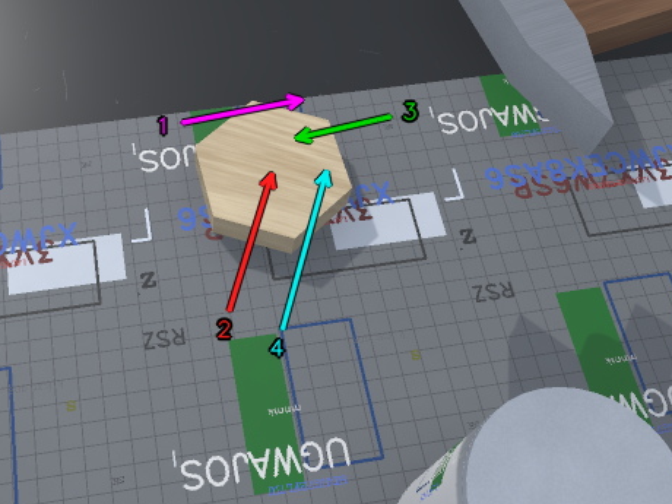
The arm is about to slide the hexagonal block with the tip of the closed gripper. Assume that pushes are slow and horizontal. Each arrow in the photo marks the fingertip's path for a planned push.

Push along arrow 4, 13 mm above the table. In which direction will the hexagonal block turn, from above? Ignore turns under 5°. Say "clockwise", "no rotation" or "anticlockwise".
anticlockwise

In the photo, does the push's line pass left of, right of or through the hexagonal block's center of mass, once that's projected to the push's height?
Right of it

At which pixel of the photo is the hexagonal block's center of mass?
(271, 175)

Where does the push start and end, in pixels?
From (282, 328) to (326, 172)
